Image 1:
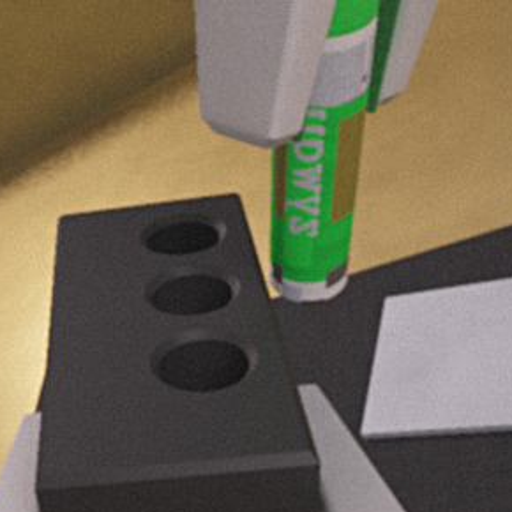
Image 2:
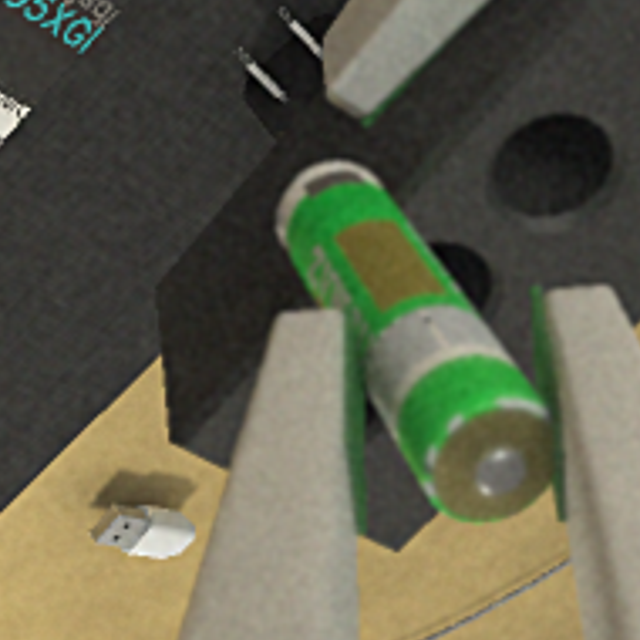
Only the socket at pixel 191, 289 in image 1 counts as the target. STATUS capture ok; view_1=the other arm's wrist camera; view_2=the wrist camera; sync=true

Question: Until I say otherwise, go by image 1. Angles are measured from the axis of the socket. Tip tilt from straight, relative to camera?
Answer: 12° away from the camera.
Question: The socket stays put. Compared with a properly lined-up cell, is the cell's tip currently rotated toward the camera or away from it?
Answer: The tip is rotated 12° away from the camera.
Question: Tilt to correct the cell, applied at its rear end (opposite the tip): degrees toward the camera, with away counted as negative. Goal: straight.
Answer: -12°
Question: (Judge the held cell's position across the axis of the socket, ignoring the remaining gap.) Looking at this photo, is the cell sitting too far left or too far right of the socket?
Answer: It's sitting too far right.
